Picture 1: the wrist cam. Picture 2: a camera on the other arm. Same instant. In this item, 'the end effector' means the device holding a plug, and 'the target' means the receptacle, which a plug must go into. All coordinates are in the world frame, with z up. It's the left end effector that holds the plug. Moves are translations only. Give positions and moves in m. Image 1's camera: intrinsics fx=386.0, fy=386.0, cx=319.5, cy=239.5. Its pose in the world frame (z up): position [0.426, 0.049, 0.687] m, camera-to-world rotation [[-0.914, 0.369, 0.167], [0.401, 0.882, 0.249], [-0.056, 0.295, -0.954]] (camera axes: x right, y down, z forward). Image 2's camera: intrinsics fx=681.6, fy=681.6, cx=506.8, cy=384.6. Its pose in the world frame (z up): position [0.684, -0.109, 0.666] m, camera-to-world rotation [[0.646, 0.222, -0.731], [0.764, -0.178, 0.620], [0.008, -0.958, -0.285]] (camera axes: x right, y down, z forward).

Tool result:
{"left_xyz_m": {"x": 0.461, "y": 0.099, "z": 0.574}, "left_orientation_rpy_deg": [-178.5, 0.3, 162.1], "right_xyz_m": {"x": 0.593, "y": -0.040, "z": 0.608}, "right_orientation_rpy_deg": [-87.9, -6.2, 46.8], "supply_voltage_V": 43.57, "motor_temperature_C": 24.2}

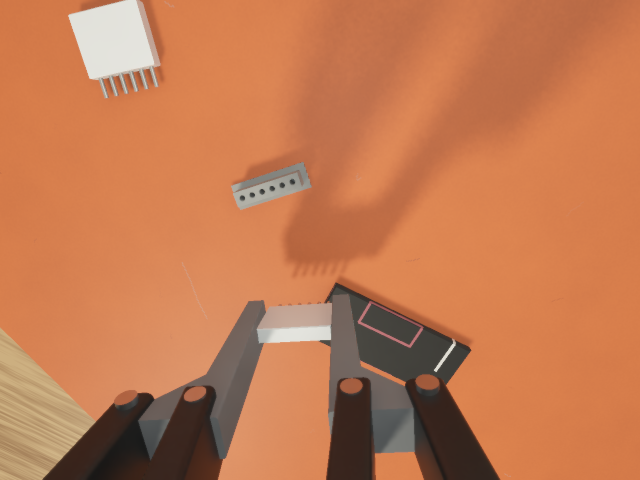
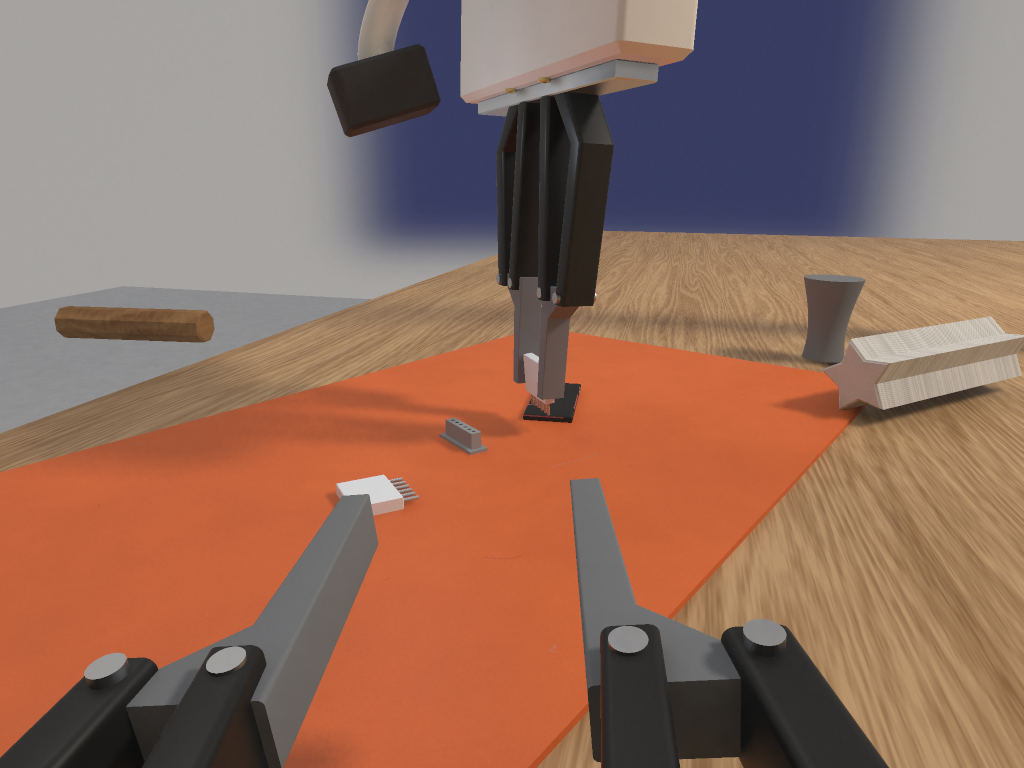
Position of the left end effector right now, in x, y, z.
{"x": 0.461, "y": 0.099, "z": 0.574}
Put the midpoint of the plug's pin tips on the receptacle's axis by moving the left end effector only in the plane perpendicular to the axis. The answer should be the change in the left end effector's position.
{"x": -0.005, "y": -0.042, "z": 0.000}
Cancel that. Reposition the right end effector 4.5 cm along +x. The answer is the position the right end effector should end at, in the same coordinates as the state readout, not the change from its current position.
{"x": 0.638, "y": -0.040, "z": 0.608}
